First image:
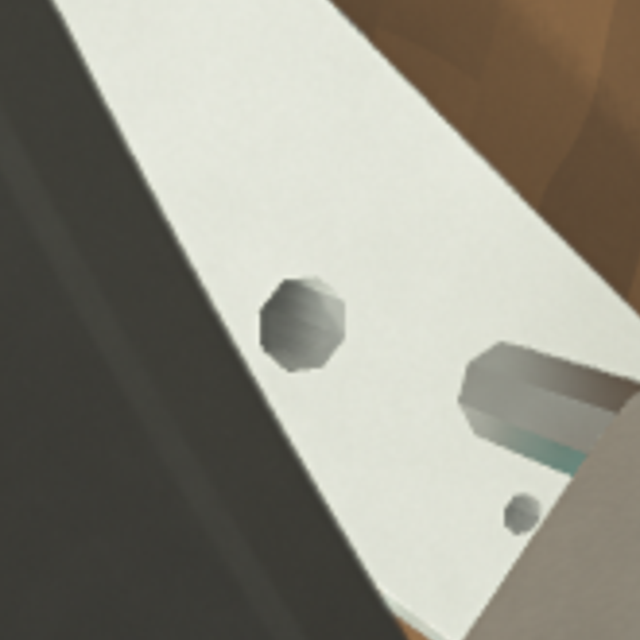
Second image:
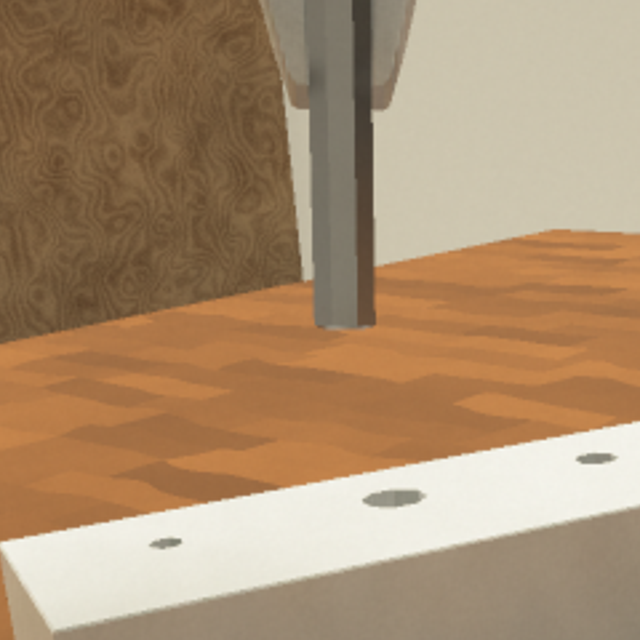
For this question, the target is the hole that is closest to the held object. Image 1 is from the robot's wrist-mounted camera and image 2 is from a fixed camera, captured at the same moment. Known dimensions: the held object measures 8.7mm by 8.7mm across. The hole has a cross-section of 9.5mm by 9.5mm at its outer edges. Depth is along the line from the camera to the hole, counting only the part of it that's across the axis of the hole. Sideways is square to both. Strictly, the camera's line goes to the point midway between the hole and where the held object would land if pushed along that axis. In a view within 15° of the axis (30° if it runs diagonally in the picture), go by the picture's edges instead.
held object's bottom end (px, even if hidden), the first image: (503, 391)
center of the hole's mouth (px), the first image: (303, 324)
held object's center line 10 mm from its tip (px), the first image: (556, 410)
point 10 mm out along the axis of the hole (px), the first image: (347, 341)
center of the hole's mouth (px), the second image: (394, 498)
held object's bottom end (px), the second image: (344, 326)
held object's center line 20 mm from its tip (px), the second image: (342, 183)
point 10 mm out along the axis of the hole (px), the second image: (388, 434)
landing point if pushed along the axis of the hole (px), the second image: (362, 509)
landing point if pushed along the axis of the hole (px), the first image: (359, 340)

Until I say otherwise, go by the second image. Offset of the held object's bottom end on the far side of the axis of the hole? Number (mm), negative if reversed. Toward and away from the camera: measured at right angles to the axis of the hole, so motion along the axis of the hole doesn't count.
-4.7

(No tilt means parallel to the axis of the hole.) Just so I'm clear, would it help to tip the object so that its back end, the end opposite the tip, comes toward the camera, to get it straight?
Yes

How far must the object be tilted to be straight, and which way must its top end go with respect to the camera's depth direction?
4.3 degrees, top end toward the camera

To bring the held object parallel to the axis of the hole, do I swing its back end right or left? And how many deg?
4.5° left

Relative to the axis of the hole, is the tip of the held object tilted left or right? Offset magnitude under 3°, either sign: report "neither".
left
